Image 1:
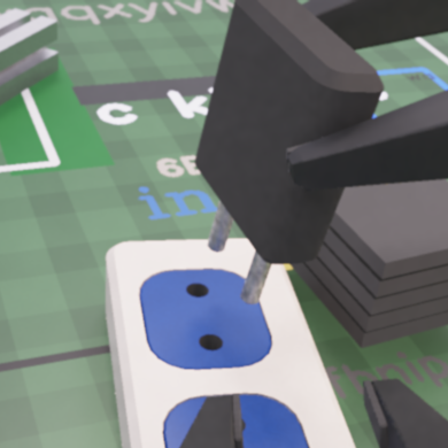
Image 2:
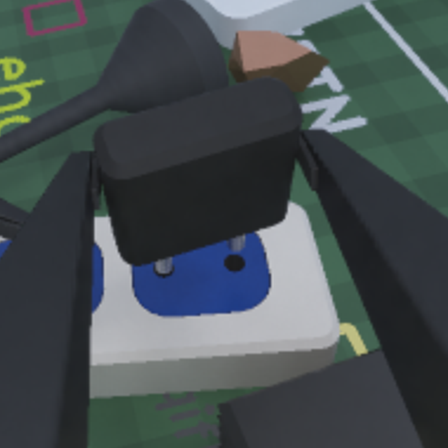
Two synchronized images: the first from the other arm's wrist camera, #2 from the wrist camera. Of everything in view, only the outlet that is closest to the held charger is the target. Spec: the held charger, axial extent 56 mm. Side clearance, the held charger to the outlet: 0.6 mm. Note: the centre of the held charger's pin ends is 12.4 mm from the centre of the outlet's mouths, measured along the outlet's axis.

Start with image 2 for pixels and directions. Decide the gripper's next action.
Tilt the held charger's top 8 deg farther from the camera, pivoting on its leading end. Turn it 13 deg clockwise, as seen from its top. Move the held charger 5.3 mm farther from the camera. Then guide it straight in.
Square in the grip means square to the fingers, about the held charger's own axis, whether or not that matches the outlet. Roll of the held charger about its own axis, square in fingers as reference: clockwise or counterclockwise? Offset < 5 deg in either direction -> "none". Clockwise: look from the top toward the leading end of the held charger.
counterclockwise
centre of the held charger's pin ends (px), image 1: (231, 273)
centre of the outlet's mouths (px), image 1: (203, 315)
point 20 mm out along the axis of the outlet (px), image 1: (212, 246)
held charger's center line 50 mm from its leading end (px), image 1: (298, 62)
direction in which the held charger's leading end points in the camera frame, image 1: [-0.21, 0.73, 0.65]
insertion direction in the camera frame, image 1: [-0.07, 0.73, 0.67]
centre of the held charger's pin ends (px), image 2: (199, 255)
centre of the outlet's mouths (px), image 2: (198, 265)
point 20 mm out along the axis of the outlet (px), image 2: (196, 220)
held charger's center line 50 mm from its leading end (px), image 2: (197, 138)
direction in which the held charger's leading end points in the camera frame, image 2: [0.13, 0.63, 0.77]
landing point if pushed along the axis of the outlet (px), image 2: (201, 282)
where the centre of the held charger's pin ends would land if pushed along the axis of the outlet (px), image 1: (225, 314)
